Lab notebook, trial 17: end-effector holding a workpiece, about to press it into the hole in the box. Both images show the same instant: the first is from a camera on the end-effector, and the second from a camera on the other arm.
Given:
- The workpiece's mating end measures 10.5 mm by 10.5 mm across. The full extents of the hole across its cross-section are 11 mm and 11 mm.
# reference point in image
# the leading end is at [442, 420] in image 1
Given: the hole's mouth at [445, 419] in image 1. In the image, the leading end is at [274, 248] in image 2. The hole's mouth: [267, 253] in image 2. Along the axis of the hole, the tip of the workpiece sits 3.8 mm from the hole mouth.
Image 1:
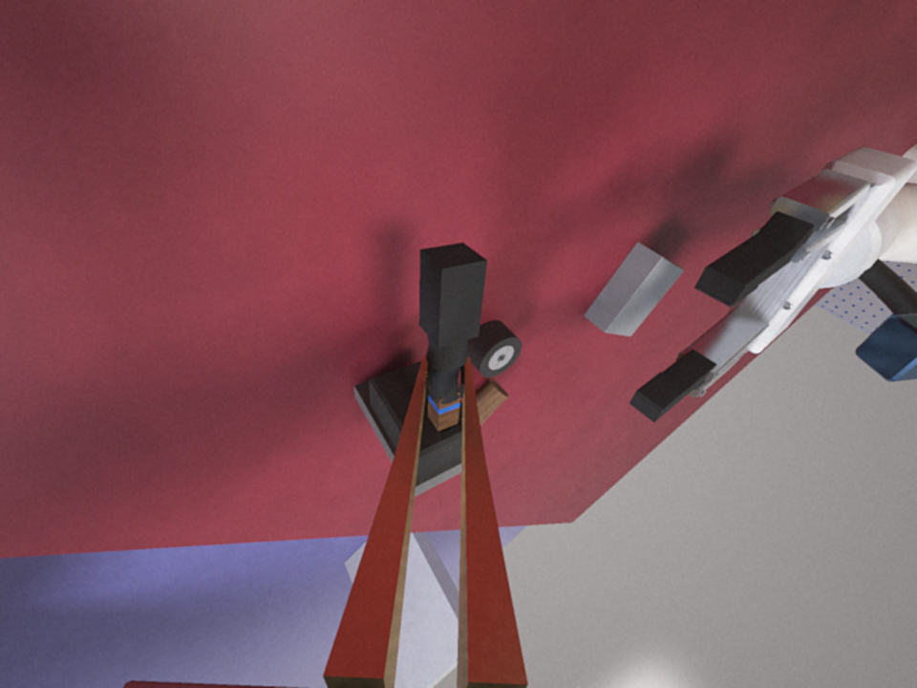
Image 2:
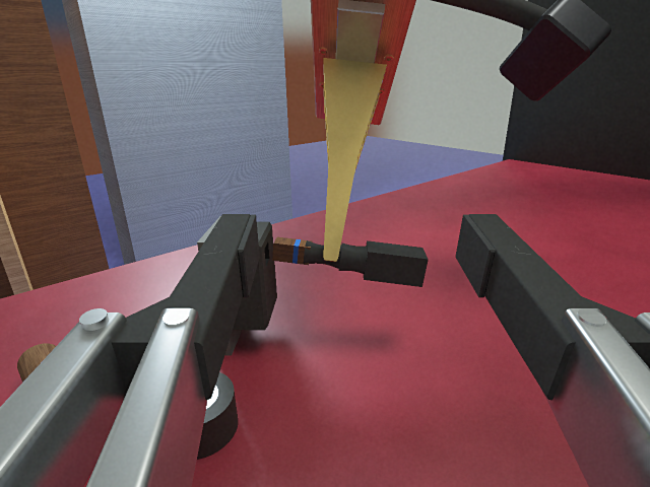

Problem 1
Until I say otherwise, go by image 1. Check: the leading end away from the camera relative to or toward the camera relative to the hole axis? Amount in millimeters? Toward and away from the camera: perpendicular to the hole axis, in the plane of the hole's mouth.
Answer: toward, 3.4 mm

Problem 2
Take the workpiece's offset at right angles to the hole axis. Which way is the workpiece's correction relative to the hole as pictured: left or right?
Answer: Right

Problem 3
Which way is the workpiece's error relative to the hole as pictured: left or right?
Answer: Left
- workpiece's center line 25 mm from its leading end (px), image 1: [445, 380]

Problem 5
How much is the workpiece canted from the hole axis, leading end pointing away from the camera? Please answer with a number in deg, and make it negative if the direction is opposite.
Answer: -6

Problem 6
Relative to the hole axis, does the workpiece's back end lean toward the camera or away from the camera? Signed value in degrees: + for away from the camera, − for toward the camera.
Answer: 6

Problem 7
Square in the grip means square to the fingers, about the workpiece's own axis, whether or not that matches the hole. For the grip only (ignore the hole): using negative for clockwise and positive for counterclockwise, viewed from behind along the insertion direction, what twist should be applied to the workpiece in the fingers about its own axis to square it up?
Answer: -31°

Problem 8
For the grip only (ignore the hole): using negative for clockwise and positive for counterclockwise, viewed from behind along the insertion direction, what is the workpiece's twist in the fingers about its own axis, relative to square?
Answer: 31°
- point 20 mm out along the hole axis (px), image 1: [449, 392]
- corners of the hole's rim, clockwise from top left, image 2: [268, 241], [269, 258], [265, 267], [264, 248]
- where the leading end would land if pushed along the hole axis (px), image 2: [267, 248]
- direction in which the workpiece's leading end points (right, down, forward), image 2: [-0.99, -0.12, 0.03]

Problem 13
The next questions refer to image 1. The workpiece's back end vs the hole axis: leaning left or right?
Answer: left

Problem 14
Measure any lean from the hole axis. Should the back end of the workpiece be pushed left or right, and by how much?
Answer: Right, 4°
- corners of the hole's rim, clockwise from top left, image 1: [429, 415], [449, 407], [461, 423], [441, 432]
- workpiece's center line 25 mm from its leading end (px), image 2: [318, 254]

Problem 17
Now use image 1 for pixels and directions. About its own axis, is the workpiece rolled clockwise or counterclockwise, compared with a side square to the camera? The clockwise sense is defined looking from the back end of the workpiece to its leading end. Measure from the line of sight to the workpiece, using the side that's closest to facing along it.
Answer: counterclockwise
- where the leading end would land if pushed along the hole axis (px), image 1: [441, 425]
